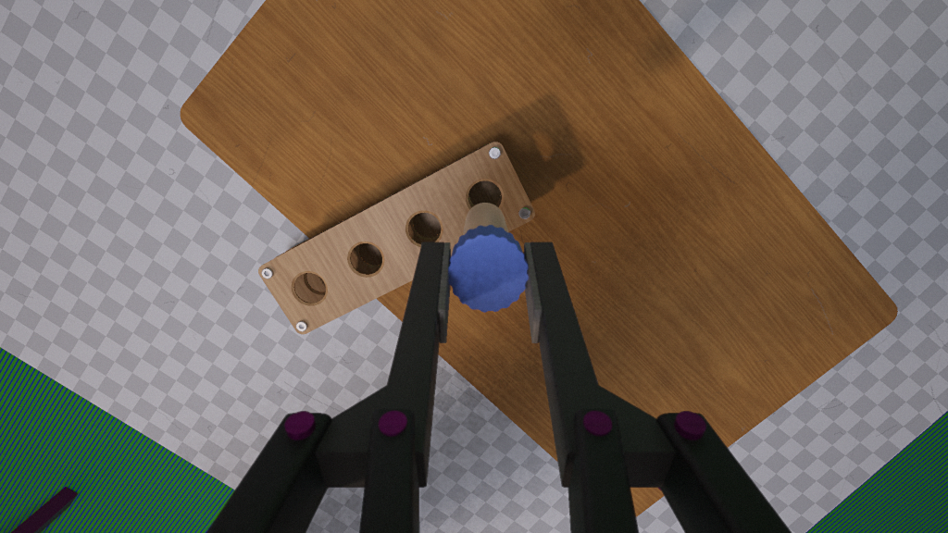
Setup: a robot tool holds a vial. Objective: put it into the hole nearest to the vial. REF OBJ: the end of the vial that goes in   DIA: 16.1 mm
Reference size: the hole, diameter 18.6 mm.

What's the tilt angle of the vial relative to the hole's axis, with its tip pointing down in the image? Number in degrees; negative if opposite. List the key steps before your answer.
Tip at (485, 221)
50 mm back along its center line: (486, 246)
If it were straight, that would be at (485, 249)
The difference has a component of 2.4 px up in the image
At about 3.1 px/mm, that's 2.4 / 3.1 = 0.8 mm
Its tail end leans asin(0.8 / 50) = 1° that way, so its tip points down in the image
So: 1
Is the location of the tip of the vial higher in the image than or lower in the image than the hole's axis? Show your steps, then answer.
Tip at (485, 221), hole at (484, 197)
Gap along the axis ≈ 67.4 mm
Pushed straight in, it lands at (484, 200)
Its miss has a component of 2.5 px down in the image
Scale that way ≈ 1.82 px/mm
Offset = 2.5 / 1.82 = 1.4 mm
So: Lower
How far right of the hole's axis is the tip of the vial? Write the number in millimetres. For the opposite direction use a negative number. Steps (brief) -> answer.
Tip at (485, 221), hole at (484, 197)
Gap along the axis ≈ 67.4 mm
Pushed straight in, it lands at (484, 200)
Its miss has a component of 0.5 px left
Scale that way ≈ 1.82 px/mm
Offset = 0.5 / 1.82 = 0.3 mm
So: -0.3
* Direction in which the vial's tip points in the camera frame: [0.01, -0.24, 0.97]
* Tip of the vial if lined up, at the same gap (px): (485, 218)
